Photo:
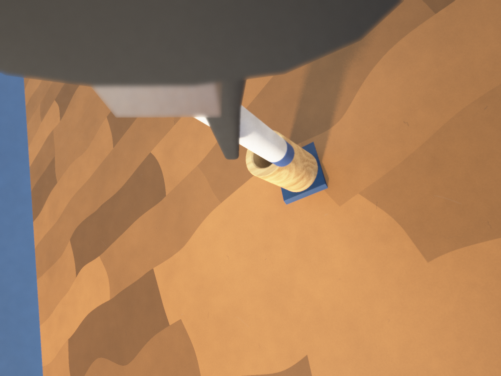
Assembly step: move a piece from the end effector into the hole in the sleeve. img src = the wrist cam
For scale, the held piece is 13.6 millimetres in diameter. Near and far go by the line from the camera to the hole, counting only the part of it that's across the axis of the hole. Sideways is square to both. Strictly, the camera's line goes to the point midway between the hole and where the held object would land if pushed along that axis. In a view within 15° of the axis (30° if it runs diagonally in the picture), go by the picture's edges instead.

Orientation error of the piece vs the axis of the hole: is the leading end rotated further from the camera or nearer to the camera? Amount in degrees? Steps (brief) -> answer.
If it were straight, the piece would be seen about 38° from end-on
It's seen about 29° from end-on
Its rear end leans 38 - 29 = 9° nearer to the camera, so its leading end points further from the camera
Answer: 9° further
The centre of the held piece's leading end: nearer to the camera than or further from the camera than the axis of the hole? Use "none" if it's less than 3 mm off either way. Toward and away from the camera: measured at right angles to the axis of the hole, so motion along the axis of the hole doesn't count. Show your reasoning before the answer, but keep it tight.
Leading end at (283, 155), hole at (264, 153)
Gap along the axis ≈ 2.3 mm
Pushed straight in, it lands at (285, 156)
Its miss has a component of 20.2 px nearer to the camera
Scale that way ≈ 1.34 px/mm
Offset = 20.2 / 1.34 = 15.1 mm
Answer: nearer
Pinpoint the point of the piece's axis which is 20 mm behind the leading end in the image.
(267, 144)
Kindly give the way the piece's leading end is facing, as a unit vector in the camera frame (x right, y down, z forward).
[0.49, 0.18, 0.85]
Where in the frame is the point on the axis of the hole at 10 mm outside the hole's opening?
(254, 147)
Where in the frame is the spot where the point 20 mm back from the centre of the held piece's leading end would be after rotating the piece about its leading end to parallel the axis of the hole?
(261, 142)
